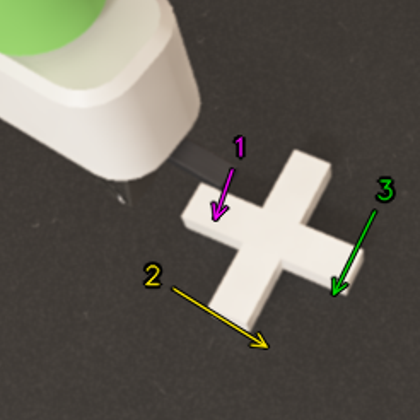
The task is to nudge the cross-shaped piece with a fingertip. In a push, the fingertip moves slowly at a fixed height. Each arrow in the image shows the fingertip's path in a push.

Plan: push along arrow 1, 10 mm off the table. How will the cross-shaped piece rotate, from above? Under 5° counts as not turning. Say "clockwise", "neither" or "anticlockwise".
anticlockwise
